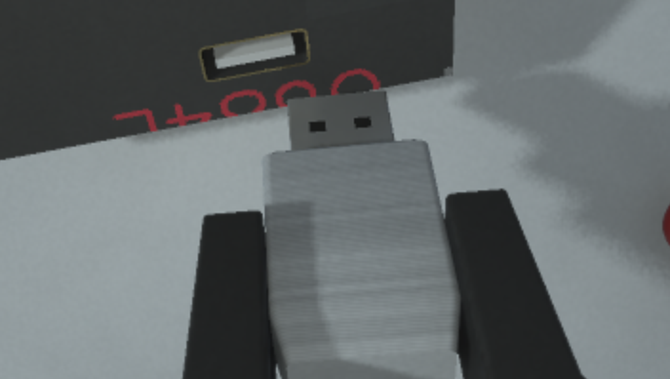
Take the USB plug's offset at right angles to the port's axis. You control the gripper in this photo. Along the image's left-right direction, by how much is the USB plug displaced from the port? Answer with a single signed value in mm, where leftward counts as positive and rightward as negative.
-8.2 mm

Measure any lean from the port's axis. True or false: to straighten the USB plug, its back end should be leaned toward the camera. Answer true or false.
false

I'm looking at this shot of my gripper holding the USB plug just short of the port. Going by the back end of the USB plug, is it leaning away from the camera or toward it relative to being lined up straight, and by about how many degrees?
Toward the camera, 4.3°

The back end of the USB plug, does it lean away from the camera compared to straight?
No

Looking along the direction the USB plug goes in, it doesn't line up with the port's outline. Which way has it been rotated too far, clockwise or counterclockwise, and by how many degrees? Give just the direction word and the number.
clockwise 2.3

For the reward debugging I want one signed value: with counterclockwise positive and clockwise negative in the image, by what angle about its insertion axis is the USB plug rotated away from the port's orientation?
-2.3°

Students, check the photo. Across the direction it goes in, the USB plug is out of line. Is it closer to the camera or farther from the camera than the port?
Farther

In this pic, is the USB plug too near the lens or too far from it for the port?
Too far

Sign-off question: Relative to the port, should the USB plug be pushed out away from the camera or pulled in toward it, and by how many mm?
In toward the camera, 7.8 mm

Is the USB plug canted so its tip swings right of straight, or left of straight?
Right

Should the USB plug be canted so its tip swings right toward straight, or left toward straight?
Left

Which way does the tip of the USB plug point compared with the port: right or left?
Right
